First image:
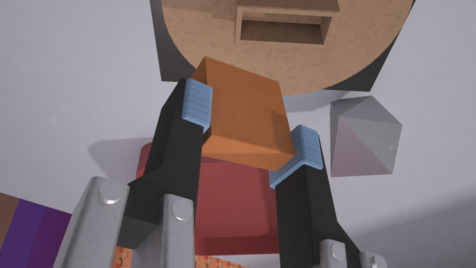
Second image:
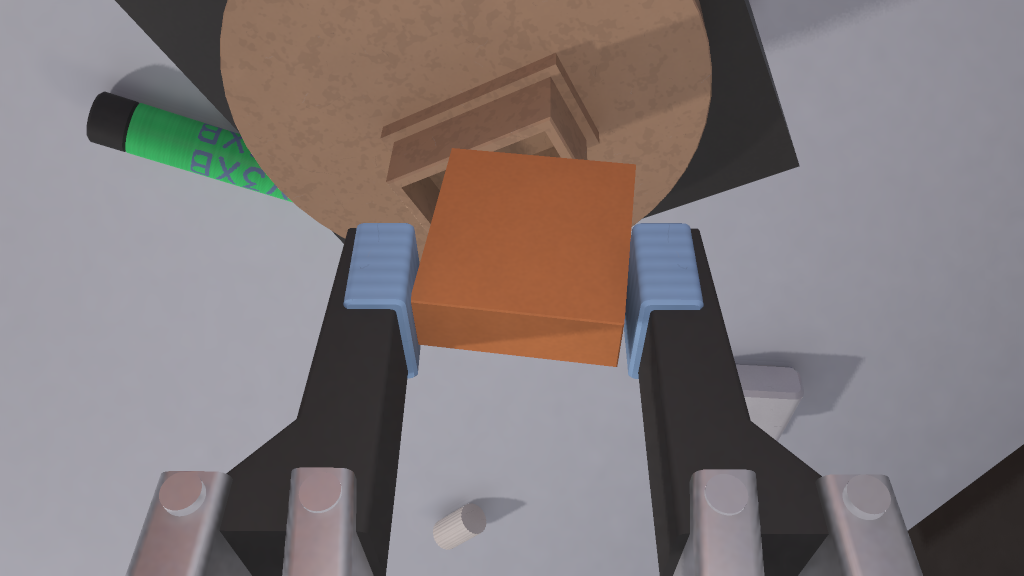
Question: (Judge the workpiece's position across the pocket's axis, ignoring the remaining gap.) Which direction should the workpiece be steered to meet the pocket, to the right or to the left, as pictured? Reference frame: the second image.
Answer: It should be steered to the left.

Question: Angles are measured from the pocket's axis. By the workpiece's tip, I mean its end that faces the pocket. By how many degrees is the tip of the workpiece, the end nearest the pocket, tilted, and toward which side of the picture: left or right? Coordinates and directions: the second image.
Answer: 6° to the right

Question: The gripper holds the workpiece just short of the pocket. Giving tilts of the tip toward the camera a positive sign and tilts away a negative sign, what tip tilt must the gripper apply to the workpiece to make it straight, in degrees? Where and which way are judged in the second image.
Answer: -4°

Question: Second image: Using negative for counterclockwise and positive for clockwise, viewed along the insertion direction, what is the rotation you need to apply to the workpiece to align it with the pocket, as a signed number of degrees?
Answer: -27°

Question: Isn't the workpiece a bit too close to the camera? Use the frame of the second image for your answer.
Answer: Yes

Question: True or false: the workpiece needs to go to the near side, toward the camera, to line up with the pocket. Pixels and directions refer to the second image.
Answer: False

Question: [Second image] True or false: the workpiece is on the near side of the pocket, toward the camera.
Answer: True
